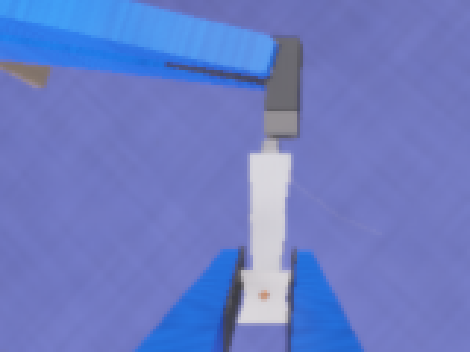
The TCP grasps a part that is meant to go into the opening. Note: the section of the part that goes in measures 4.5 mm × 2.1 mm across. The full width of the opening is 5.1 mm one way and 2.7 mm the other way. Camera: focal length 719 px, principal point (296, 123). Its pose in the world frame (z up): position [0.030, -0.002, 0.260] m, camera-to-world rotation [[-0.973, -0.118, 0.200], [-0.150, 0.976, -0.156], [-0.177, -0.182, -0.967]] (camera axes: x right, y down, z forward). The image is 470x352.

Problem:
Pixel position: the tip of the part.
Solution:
(271, 139)
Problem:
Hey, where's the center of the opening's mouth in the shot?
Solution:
(281, 136)
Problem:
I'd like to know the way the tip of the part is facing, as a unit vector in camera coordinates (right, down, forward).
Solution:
[0.02, -0.96, 0.27]
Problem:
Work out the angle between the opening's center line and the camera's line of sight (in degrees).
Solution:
78°
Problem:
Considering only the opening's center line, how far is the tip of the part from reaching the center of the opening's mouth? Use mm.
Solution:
0 mm
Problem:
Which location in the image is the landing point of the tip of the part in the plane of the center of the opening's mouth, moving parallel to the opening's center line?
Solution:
(271, 139)
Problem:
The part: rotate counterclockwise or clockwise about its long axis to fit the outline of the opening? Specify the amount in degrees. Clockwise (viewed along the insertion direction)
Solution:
Unclear from this view: somewhere between 39° clockwise and 33° counterclockwise. A closer look or another angle would help.
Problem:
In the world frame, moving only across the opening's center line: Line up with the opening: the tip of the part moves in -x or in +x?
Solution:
-x
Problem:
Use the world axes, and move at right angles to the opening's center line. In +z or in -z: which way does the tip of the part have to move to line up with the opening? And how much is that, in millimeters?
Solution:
Hard to tell from this view: probably between 6 mm -z and 4 mm +z. A closer look or another angle would help.
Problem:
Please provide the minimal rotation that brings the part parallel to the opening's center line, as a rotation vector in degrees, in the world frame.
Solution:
[-2, 0, -1]
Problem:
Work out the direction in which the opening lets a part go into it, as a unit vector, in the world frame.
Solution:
[0.13, -0.99, -0.05]
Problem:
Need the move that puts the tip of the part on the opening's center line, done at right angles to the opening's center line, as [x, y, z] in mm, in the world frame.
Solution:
[-3.1, -0.5, 2.5]
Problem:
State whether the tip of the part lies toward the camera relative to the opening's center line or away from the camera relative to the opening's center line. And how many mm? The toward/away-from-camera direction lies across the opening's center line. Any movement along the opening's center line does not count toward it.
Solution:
Can't tell exactly from this view: probably between 3 mm toward and 11 mm away. I'd look again from closer, or from another side.
